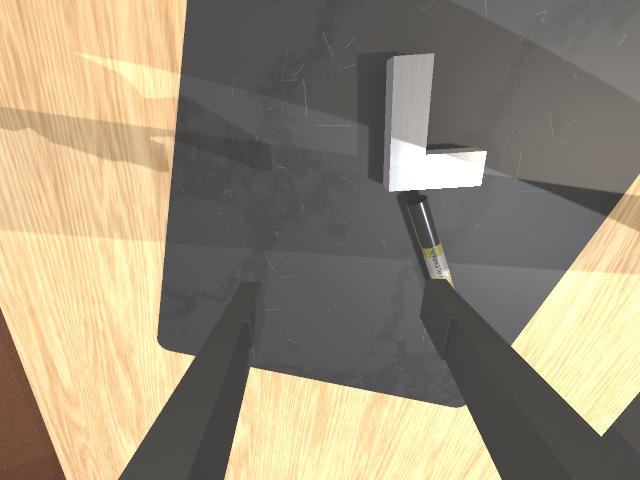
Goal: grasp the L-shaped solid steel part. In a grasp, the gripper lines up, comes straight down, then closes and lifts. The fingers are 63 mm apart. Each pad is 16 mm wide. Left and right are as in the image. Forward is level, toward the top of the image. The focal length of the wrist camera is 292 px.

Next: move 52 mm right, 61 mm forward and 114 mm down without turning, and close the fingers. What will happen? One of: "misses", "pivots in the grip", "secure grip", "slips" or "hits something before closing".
secure grip
